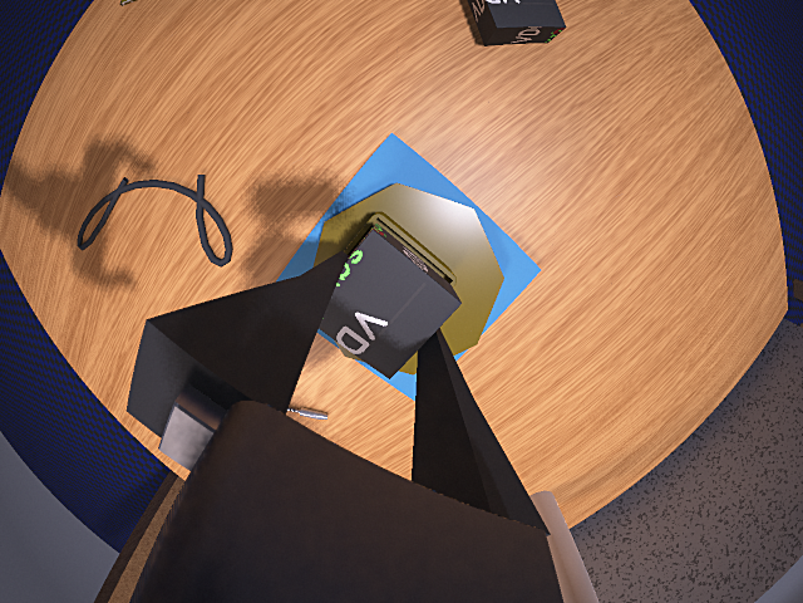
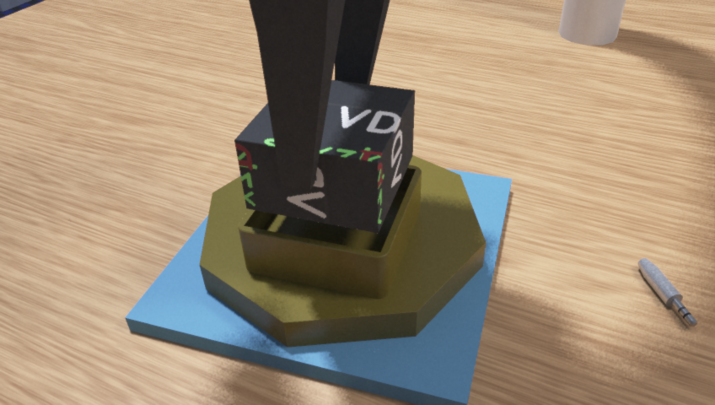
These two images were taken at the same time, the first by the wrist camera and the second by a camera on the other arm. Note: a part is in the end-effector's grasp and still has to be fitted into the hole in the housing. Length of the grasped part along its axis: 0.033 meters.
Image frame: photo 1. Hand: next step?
It's lined up and straight, so guide it straight in.
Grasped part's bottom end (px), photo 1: [383, 290]
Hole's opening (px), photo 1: [384, 286]
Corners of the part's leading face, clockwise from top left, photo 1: [376, 222], [451, 284], [390, 351], [317, 296]
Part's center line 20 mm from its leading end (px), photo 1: [382, 302]
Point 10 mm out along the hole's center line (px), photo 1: [384, 291]
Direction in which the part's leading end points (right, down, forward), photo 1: [-0.02, -0.32, 0.95]
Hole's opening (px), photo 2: [334, 196]
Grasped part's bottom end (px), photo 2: [334, 181]
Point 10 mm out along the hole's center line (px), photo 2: [333, 177]
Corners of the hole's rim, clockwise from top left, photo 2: [297, 150], [416, 169], [380, 252], [243, 225]
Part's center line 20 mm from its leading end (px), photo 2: [331, 140]
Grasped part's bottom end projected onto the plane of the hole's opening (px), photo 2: [335, 196]
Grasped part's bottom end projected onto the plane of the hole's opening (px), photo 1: [384, 286]
